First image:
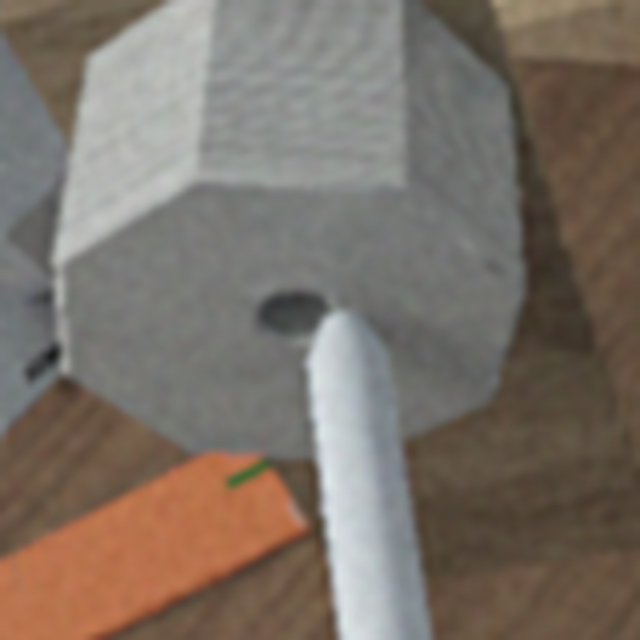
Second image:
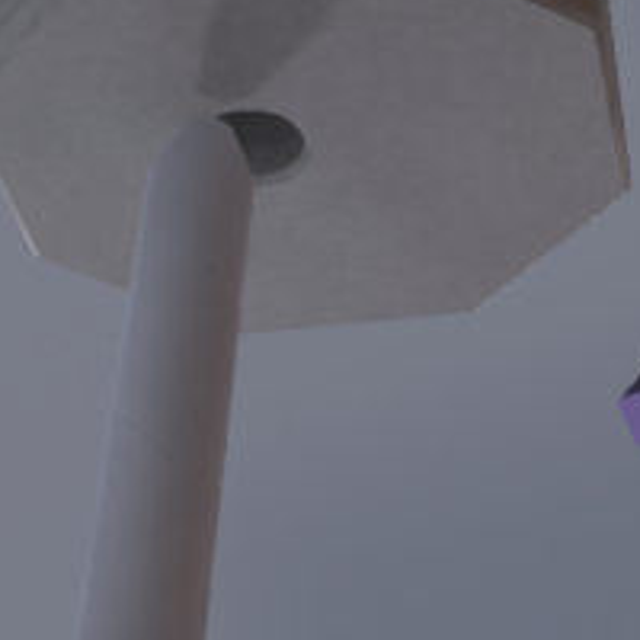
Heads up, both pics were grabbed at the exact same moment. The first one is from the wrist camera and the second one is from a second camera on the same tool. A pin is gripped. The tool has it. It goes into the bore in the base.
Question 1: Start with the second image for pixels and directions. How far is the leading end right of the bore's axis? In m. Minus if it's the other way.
-0.0027

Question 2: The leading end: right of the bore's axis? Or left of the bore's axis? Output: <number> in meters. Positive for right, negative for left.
-0.0027

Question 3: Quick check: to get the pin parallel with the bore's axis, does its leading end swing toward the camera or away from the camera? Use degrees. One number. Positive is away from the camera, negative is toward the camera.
-6

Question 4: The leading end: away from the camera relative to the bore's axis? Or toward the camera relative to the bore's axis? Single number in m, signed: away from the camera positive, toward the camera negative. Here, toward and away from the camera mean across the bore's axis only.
-0.0034

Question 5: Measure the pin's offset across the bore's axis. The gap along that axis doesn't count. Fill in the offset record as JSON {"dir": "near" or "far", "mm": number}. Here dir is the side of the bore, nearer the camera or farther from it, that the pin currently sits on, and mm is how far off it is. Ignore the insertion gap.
{"dir": "near", "mm": 3.4}

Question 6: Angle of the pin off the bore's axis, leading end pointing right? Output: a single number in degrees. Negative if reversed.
4

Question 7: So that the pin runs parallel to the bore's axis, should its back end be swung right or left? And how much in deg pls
Right, 4°
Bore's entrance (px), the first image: (296, 318)
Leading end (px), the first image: (343, 325)
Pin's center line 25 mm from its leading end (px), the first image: (378, 579)
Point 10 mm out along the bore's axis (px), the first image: (293, 414)
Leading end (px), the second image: (207, 136)
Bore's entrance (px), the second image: (250, 149)
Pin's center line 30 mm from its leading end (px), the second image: (151, 554)
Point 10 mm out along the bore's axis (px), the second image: (247, 280)
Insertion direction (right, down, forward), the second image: [0.07, -0.73, 0.68]
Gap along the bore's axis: 0.0018 m
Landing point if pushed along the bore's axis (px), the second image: (208, 114)
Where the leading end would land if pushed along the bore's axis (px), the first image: (343, 308)

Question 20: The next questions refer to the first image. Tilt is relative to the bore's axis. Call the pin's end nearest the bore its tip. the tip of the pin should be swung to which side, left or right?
right

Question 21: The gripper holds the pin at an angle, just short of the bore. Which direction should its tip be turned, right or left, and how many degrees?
Right, 6 degrees
